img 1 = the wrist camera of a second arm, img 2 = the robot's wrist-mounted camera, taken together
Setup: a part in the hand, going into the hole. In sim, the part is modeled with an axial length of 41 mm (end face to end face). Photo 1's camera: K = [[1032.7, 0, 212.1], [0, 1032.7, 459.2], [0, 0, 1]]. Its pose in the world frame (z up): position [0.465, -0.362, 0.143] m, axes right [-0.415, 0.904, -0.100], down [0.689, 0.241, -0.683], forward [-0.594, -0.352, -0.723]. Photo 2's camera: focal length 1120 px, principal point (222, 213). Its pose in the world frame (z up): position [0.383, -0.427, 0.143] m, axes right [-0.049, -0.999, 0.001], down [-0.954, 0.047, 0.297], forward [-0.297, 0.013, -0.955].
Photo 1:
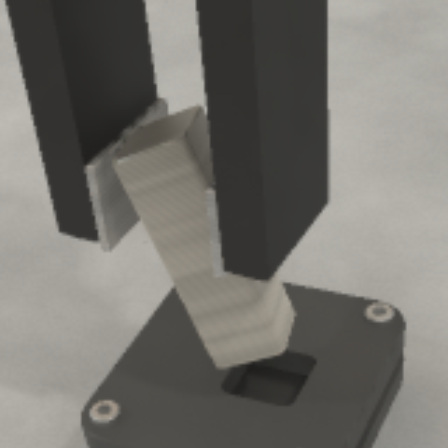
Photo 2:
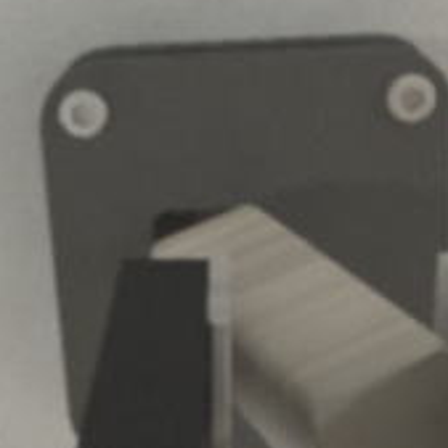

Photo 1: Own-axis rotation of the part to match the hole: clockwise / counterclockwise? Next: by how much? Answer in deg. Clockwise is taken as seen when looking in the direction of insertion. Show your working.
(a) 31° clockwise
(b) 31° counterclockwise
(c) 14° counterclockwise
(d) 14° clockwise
Across its leading end, its midline runs from (224, 349) to (289, 333)
Matched to the hole, that would run from (227, 344) to (287, 338)
So it's rolled about 14° counterclockwise
=> d
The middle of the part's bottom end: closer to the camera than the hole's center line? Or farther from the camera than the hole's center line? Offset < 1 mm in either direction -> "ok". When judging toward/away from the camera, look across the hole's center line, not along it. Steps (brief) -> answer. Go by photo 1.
Photo 1: leading end at (256, 341), hole at (268, 374)
Photo 2: leading end at (218, 274), hole at (213, 265)
Let g be the gap along the axis, d the offset away from photo 1's camera, and s the offset to the right in photo 1
s ≈ -1.7 mm
In photo 1 it looks 5.9 mm out along the axis: 0.74 g + 0.67 d = 5.9
In photo 2 it looks 1.0 mm out along the axis: 0.34 g + 0.82 d + 0.47 s = 1.0
Solving: g = 9.6 mm, d = -1.8 mm
=> Closer
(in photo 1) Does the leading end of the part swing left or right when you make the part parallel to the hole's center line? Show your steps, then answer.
Leading end at (256, 341)
30 mm back along its center line: (185, 193)
If it were straight, that would be at (243, 194)
The difference has a component of 58.7 px left
At about 6.28 px/mm, that's 58.7 / 6.28 = 9.3 mm
Its tail end leans asin(9.3 / 30) = 18° that way, so its leading end points right
=> Left
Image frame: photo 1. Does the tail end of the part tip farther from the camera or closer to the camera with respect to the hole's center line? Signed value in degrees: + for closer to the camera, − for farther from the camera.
-11
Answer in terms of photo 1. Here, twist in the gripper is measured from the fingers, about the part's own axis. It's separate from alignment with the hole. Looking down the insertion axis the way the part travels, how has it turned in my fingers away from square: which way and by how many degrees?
Counterclockwise, 17 degrees
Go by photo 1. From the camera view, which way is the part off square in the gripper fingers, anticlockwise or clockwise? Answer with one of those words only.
anticlockwise
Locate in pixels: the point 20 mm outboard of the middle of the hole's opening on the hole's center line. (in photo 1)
(261, 287)
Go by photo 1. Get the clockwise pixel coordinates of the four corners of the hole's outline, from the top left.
(248, 341), (319, 357), (290, 408), (217, 391)
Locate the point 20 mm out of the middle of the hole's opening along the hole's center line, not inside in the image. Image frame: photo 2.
(212, 330)
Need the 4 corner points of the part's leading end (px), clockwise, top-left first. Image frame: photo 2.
(150, 247), (253, 204), (281, 299), (183, 343)
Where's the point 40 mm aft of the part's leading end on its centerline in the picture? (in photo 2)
(393, 436)
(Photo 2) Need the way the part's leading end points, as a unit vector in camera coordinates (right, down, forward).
[-0.36, -0.28, 0.89]
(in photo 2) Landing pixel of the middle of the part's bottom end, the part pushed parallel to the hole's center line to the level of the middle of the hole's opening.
(218, 246)
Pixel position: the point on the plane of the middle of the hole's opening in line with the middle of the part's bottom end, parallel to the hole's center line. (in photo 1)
(260, 381)
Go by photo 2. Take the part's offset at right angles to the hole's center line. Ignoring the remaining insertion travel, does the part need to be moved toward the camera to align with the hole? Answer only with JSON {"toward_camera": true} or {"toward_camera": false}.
{"toward_camera": false}
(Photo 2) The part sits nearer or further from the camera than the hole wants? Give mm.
Nearer, 2.5 mm.
